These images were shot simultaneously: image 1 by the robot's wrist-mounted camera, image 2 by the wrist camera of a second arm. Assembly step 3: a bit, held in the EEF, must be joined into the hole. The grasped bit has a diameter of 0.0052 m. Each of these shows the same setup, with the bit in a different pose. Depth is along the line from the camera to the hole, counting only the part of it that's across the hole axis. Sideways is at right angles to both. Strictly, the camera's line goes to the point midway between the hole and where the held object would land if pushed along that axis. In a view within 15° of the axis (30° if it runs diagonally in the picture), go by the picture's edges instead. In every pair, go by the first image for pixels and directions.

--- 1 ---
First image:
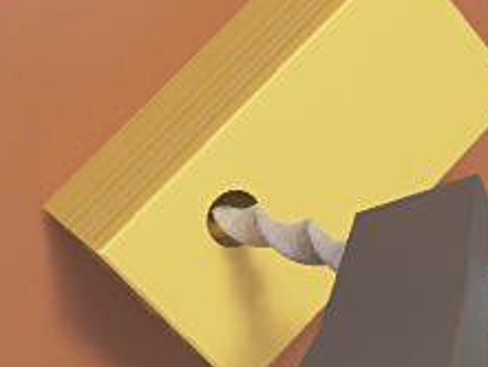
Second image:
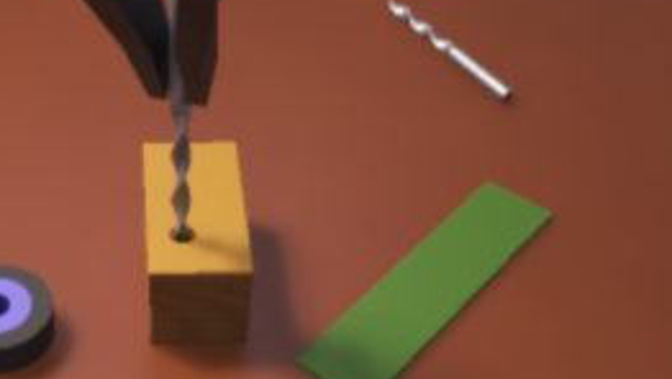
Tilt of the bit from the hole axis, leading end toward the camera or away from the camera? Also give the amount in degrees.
Toward, 1 deg
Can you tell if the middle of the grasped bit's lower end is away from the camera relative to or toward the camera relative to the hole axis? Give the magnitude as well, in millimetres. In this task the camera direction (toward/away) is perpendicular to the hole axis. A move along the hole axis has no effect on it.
Toward, 0.6 mm
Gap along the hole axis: 0.3 mm

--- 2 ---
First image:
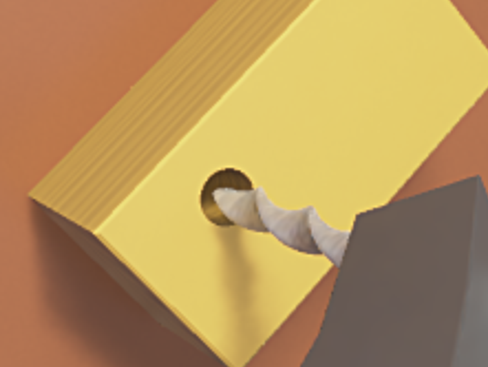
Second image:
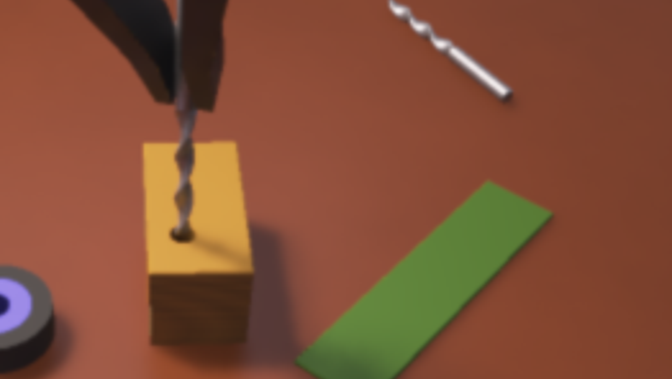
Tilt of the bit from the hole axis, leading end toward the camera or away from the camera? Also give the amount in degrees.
0 deg
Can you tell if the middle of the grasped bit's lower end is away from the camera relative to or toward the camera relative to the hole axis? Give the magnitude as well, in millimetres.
0.0 mm
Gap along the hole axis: 1.3 mm

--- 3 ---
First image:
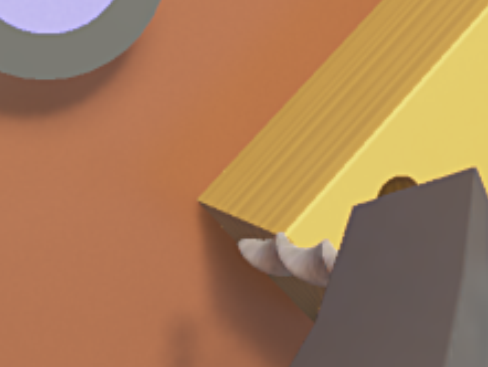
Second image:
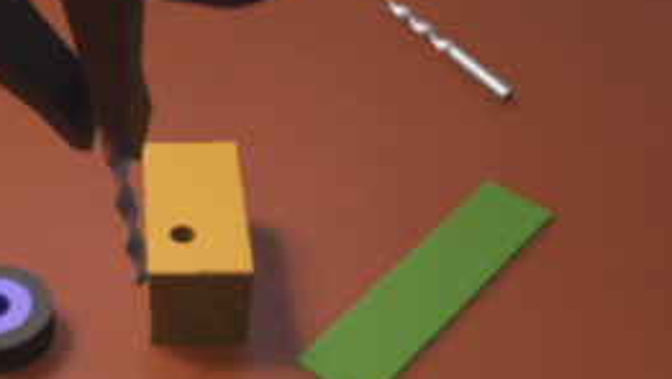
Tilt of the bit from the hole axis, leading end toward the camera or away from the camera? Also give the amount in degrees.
Away, 6 deg
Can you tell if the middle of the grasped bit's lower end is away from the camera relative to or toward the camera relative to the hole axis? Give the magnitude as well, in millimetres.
Toward, 17.2 mm
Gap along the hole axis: 0.4 mm

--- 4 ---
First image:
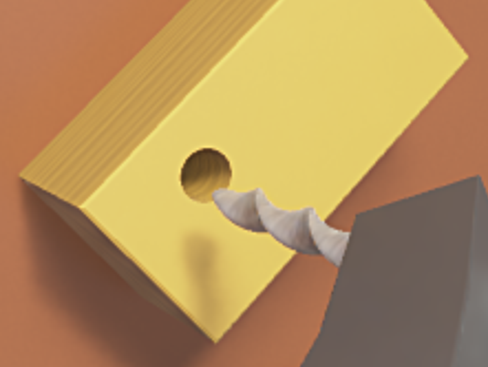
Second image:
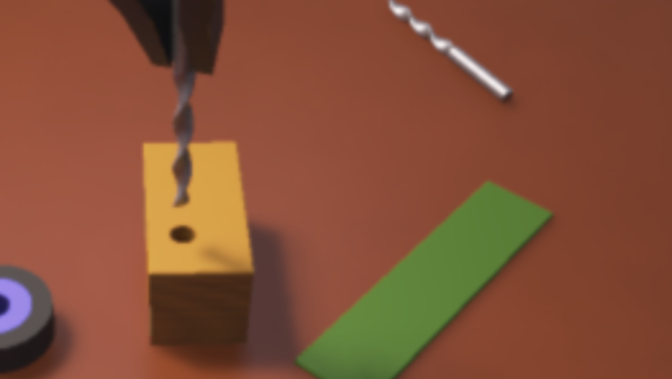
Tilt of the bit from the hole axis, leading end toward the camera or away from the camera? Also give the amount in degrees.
0 deg
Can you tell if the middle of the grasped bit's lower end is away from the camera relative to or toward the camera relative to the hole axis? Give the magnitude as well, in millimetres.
Toward, 1.6 mm
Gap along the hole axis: 12.4 mm

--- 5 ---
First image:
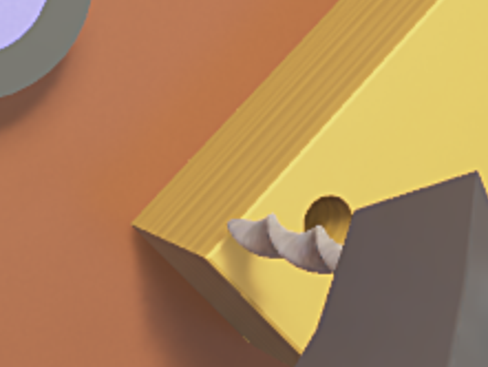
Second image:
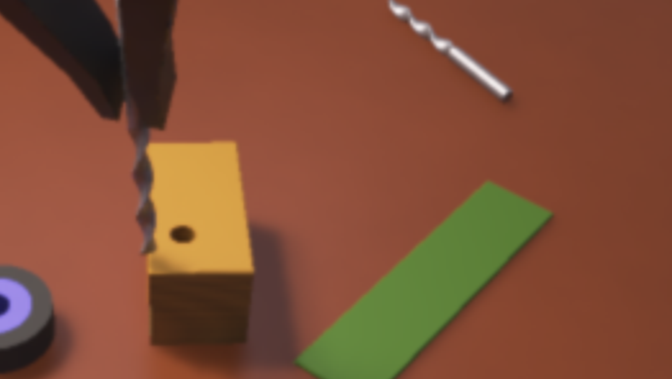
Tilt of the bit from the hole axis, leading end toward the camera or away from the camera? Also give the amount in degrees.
Away, 2 deg
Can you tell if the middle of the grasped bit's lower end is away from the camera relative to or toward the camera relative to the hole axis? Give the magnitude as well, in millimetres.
Toward, 11.9 mm
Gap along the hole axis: 2.5 mm
